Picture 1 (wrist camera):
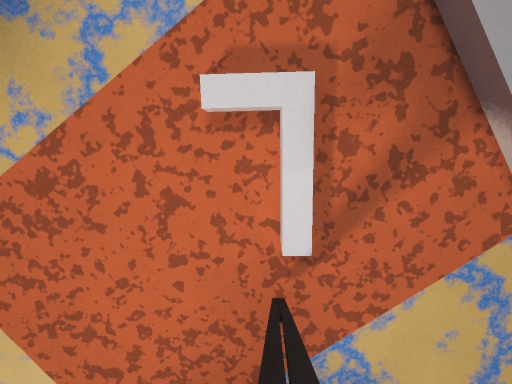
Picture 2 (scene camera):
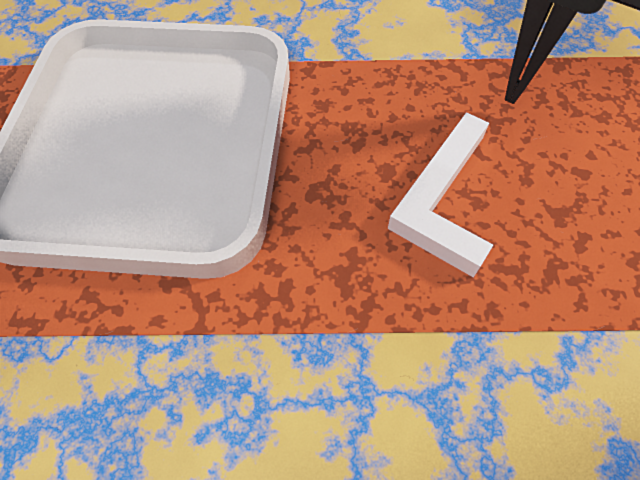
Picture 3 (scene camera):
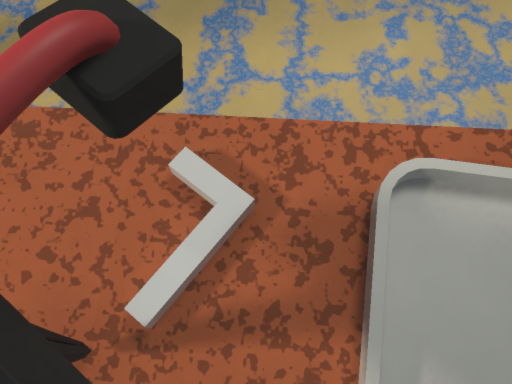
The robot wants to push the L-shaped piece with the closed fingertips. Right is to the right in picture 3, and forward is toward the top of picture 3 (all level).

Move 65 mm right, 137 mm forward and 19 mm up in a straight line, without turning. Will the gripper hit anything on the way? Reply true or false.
false
